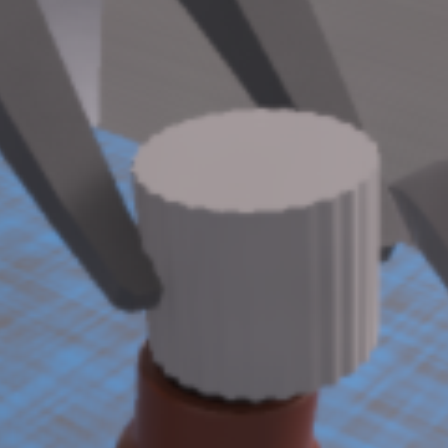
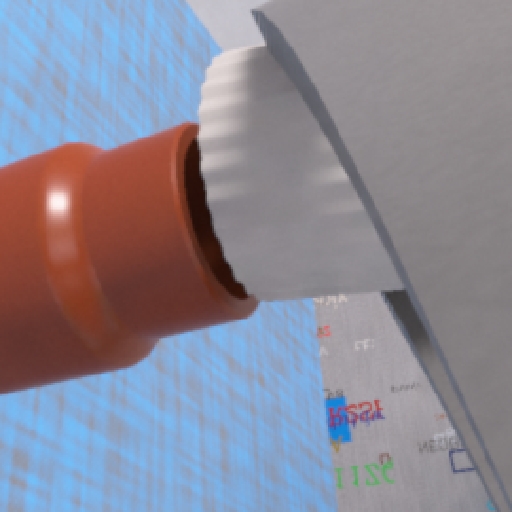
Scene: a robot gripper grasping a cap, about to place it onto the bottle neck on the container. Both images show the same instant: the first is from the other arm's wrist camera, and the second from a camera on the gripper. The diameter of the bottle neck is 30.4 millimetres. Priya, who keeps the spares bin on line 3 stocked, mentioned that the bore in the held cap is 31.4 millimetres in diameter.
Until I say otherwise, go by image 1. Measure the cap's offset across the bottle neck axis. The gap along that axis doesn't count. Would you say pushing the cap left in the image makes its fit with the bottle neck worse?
No

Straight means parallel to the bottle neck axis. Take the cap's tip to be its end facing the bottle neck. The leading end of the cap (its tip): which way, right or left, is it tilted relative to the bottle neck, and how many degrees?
Right, 8°
